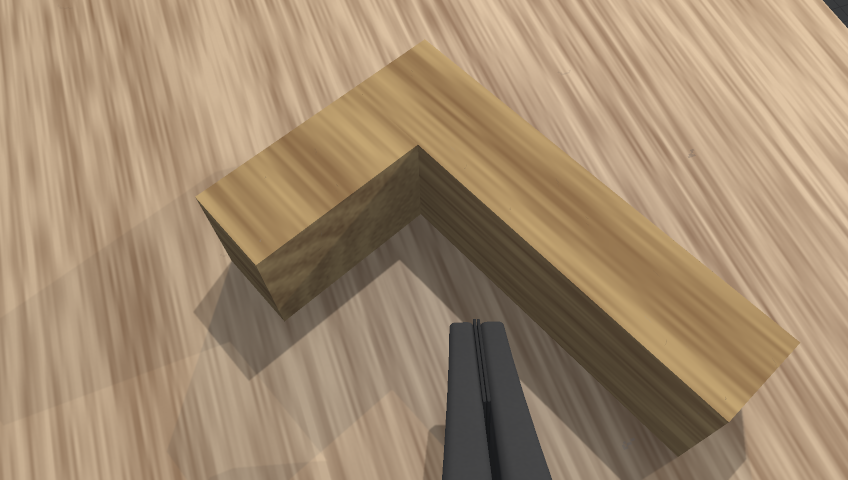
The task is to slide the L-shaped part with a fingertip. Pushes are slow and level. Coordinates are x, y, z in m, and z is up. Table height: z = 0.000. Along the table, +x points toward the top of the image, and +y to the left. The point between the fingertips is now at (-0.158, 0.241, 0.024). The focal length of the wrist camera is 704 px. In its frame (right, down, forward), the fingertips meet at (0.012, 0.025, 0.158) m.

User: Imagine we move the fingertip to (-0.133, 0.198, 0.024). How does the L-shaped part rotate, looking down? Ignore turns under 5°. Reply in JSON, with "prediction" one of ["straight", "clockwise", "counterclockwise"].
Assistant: {"prediction": "counterclockwise"}
